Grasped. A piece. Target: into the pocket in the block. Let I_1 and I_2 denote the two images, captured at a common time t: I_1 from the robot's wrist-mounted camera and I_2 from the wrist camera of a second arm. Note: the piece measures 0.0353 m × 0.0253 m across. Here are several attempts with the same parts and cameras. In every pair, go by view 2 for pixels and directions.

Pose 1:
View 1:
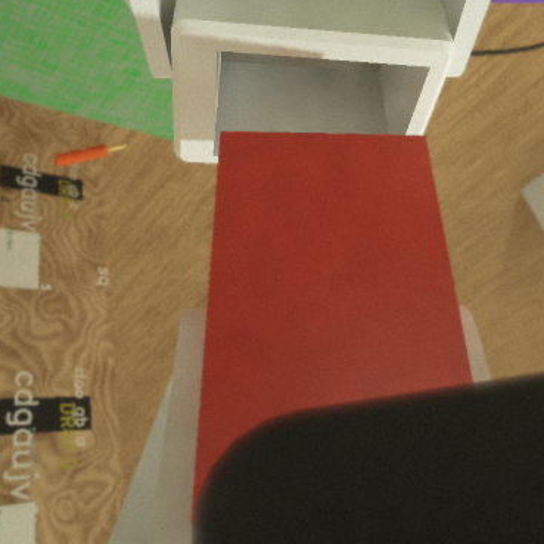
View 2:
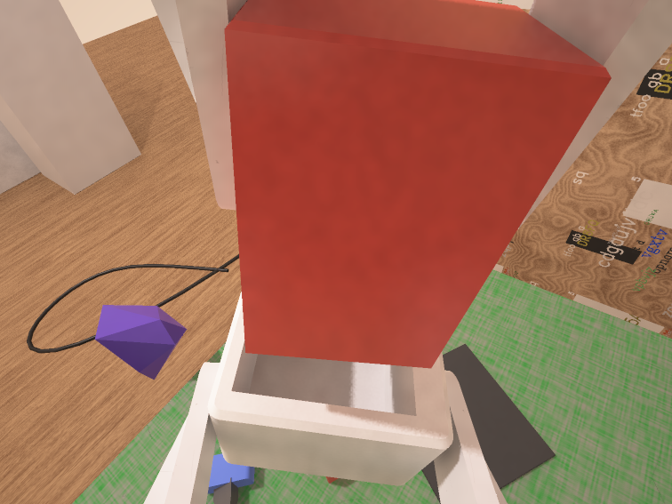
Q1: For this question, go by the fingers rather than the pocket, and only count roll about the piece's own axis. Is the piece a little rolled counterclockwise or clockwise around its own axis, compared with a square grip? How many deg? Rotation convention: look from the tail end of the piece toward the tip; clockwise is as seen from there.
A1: 0 degrees
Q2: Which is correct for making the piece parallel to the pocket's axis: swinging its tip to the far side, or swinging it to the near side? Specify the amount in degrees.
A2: Far side, 3 degrees
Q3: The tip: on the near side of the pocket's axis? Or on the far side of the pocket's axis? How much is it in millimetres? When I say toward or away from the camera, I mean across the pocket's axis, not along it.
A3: Near side, 0.7 mm
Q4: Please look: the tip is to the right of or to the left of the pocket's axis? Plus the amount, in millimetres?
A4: Right, 0.4 mm
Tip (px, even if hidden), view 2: (339, 308)

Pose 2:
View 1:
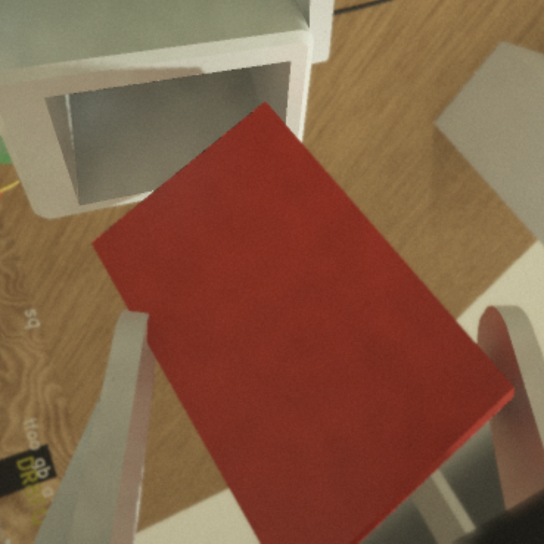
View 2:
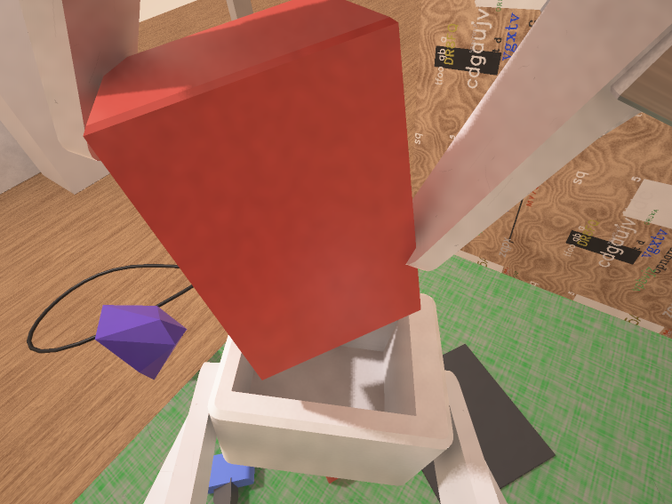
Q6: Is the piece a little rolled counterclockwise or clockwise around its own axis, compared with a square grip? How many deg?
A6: Counterclockwise, 24 degrees
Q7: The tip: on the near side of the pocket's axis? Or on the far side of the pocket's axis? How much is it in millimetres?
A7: Far side, 2.9 mm
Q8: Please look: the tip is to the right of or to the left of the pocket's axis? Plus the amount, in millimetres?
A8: Left, 3.3 mm
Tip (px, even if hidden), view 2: (323, 301)

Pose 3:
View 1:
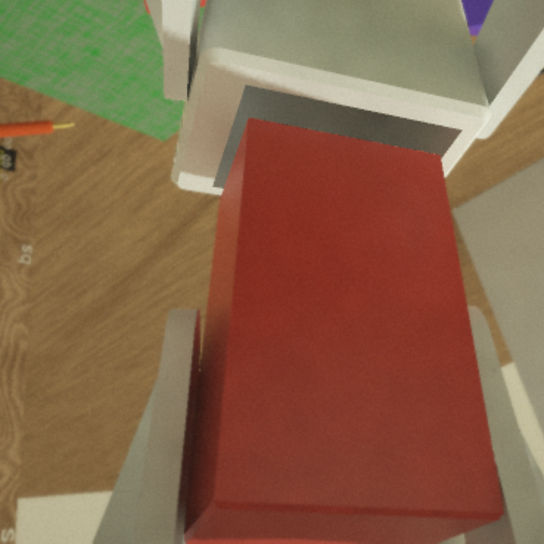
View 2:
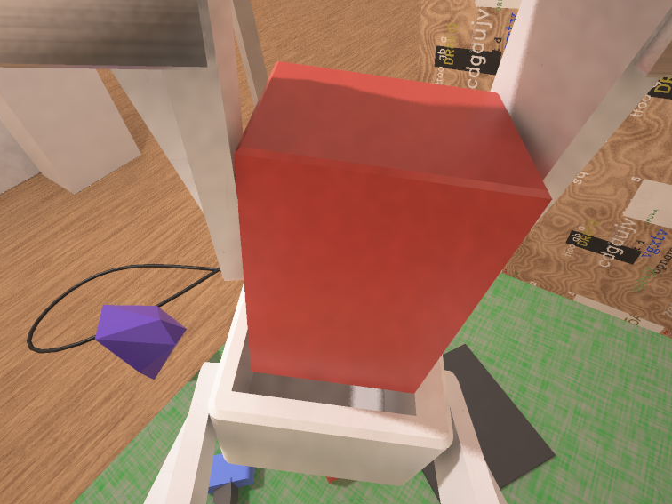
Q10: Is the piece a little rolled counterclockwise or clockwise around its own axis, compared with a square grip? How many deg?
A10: Clockwise, 12 degrees
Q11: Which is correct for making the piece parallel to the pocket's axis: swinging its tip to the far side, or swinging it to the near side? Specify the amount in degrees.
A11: 0 degrees
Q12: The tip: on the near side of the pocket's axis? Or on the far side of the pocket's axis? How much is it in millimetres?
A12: Far side, 0.5 mm
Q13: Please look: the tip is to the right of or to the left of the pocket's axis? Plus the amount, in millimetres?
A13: Right, 1.1 mm
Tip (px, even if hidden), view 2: (336, 331)

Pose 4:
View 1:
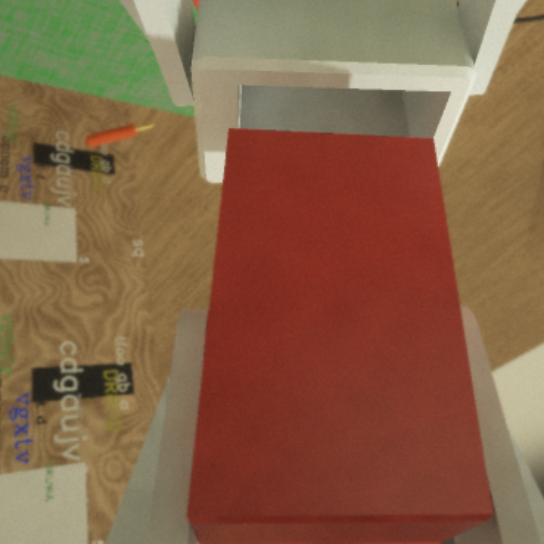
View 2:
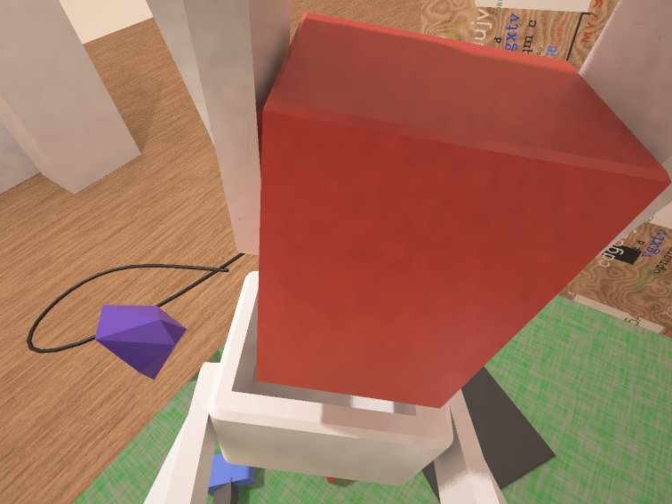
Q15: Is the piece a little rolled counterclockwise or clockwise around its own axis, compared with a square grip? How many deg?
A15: 0 degrees
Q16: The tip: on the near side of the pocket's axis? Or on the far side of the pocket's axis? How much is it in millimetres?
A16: Near side, 4.4 mm
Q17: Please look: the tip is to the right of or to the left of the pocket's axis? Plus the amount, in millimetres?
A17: Right, 4.4 mm
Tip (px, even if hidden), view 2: (351, 336)

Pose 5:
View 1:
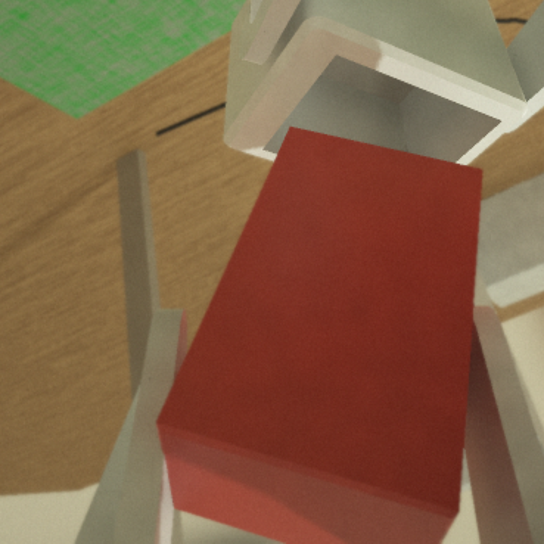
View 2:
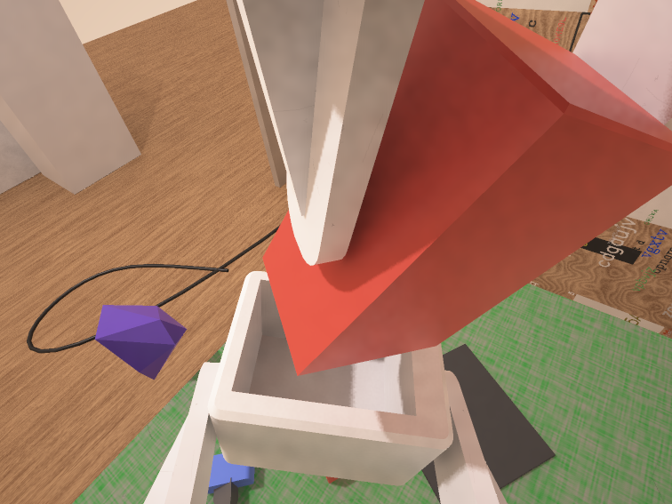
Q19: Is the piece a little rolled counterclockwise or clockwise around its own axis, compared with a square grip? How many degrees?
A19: Counterclockwise, 1 degree
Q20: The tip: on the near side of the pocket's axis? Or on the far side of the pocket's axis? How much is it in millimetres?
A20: Far side, 1.2 mm
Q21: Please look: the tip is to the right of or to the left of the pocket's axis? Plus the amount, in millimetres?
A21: Right, 2.7 mm
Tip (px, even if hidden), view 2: (351, 304)

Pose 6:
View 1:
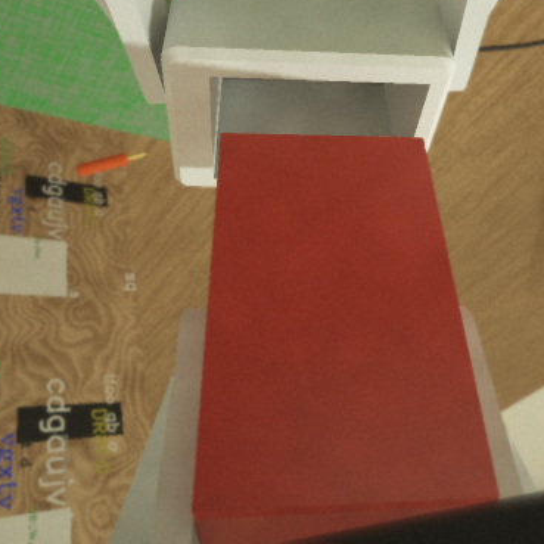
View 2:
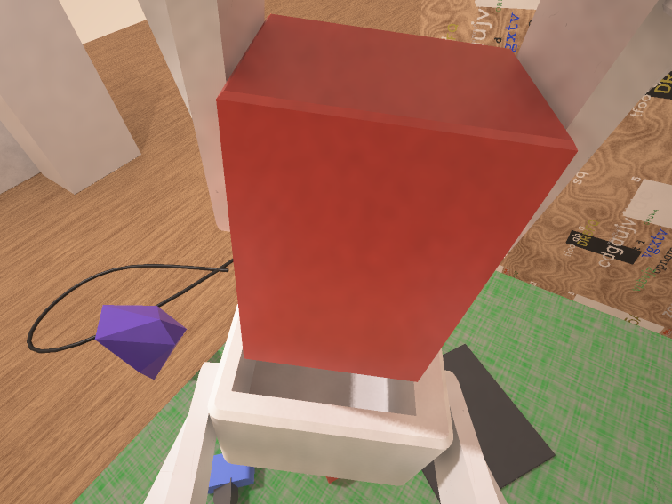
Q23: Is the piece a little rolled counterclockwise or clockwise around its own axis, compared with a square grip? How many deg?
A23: 0 degrees
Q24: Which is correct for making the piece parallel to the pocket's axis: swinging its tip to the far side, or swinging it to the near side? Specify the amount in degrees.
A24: 0 degrees
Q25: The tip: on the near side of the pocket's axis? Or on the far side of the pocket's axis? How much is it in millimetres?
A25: 0.0 mm
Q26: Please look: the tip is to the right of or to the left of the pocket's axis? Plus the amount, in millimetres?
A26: 0.0 mm
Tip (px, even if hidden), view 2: (335, 317)
